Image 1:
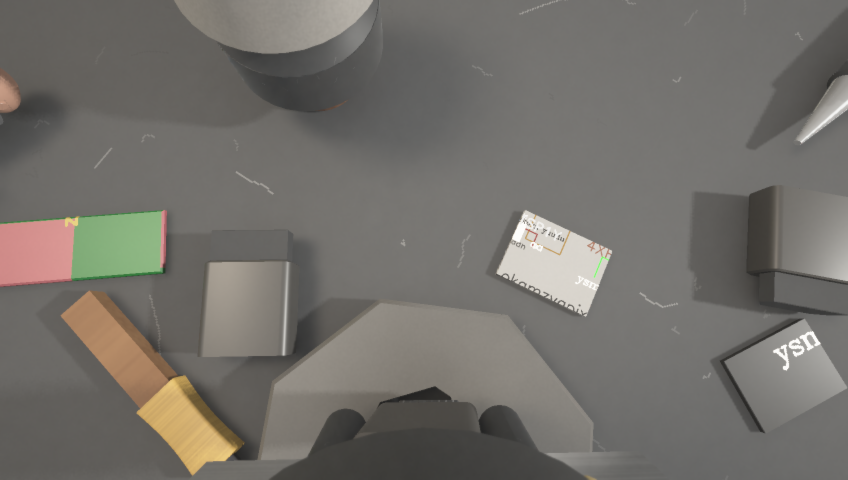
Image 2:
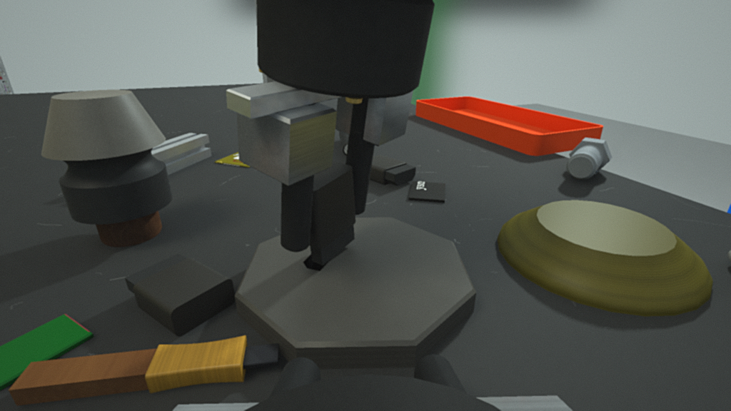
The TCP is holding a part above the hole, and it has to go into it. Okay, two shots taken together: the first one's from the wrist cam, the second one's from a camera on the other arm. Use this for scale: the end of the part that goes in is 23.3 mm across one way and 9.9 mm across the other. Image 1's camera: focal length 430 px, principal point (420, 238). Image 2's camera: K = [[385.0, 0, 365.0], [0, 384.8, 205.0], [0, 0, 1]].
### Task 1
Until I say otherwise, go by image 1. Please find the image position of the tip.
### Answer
(429, 418)

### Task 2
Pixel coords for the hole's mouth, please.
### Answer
(412, 412)

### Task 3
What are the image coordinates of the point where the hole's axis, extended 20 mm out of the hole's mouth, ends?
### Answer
(412, 429)

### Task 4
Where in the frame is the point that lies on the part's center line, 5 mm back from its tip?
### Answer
(428, 422)

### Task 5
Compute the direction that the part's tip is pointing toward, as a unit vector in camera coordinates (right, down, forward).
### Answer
[0.09, 0.15, 0.98]

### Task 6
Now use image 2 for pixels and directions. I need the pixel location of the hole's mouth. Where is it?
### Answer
(322, 255)

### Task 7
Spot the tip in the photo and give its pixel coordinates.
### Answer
(331, 248)

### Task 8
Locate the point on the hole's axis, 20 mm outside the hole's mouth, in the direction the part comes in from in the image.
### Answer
(319, 215)

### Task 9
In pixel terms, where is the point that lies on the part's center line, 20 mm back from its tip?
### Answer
(327, 211)

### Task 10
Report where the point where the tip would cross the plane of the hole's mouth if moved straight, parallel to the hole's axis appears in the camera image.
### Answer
(331, 251)

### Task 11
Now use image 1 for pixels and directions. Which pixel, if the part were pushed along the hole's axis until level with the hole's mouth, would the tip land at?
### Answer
(429, 416)

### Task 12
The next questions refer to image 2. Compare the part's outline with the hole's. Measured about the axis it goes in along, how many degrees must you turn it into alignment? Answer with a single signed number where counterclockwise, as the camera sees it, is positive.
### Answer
+13.9 degrees

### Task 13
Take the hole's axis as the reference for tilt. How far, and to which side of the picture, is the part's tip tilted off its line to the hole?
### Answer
2.9° to the right

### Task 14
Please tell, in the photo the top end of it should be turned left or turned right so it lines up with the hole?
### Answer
right

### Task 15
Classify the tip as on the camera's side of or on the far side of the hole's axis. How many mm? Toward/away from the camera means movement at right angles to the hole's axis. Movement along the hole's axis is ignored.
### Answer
2.7 mm to the far side

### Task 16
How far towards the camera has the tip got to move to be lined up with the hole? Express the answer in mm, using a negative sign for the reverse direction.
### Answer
2.7

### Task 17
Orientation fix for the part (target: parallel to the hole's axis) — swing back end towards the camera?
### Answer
No

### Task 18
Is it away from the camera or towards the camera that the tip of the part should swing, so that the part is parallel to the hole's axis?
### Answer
Towards

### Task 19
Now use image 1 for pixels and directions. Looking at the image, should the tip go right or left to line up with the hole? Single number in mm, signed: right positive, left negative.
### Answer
-4.8

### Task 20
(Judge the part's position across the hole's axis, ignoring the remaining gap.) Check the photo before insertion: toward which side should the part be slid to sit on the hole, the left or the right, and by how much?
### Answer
The left, 4.8 mm
